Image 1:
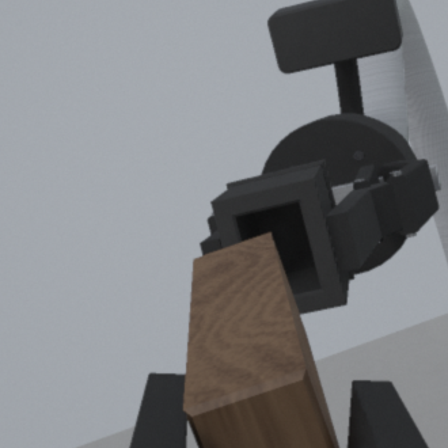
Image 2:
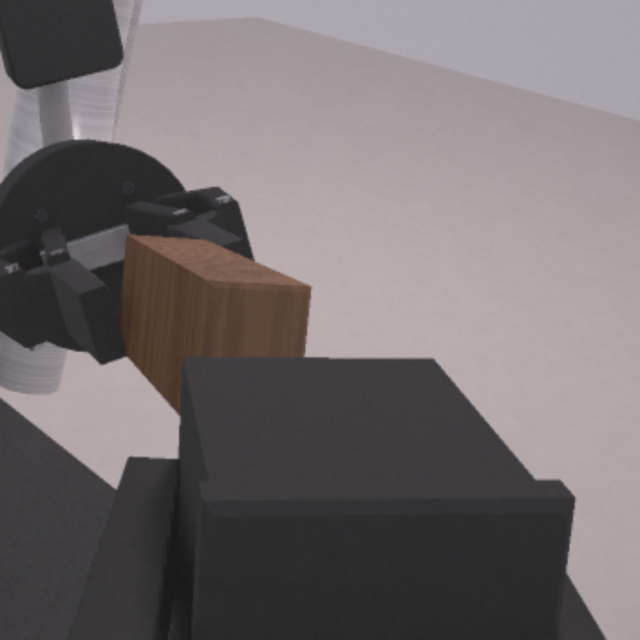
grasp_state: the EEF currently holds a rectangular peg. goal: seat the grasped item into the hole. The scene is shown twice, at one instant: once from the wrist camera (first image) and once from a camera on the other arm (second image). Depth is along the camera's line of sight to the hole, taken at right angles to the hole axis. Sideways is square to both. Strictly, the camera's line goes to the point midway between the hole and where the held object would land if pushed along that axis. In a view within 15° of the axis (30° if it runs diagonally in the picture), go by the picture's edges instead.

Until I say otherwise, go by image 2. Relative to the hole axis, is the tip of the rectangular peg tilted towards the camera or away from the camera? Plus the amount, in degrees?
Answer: towards, 4 degrees
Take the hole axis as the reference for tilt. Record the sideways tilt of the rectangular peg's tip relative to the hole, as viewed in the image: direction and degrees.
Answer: Right, 12°
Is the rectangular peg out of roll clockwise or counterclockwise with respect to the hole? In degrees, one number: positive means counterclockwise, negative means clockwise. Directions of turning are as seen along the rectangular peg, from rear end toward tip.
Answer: 4
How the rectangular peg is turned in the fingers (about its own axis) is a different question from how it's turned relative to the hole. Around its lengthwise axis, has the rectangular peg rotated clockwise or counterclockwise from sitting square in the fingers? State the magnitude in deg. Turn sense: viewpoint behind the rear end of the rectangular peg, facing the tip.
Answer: counterclockwise, 22 degrees
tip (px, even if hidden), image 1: [249, 294]
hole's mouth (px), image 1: [277, 253]
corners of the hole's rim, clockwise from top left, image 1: [234, 217], [298, 202], [321, 289], [257, 303]
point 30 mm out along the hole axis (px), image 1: [267, 272]
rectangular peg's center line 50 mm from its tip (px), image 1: [260, 372]
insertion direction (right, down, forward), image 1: [0.19, -0.08, 0.98]
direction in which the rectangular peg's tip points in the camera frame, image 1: [0.00, -0.18, 0.98]
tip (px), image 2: [254, 359]
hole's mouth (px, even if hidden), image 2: [299, 499]
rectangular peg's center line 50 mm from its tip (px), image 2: [194, 315]
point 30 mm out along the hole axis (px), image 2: [269, 419]
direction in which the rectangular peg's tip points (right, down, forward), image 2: [0.28, 0.08, -0.96]
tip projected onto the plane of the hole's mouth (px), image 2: [307, 494]
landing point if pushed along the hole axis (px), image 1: [273, 251]
